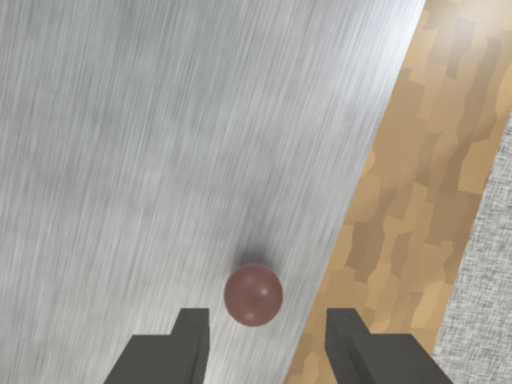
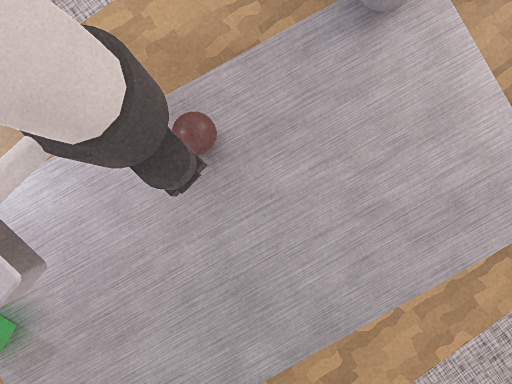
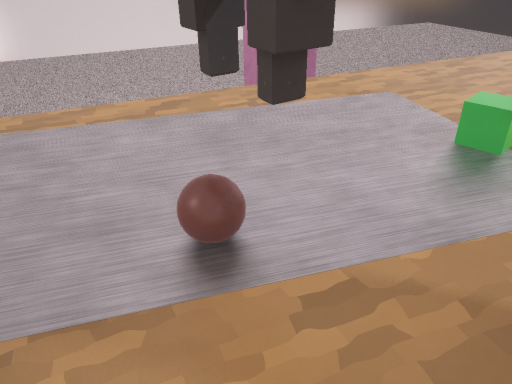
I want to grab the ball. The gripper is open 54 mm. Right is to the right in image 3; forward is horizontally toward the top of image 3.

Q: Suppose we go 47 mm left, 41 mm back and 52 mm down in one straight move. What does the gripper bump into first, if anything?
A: Nothing
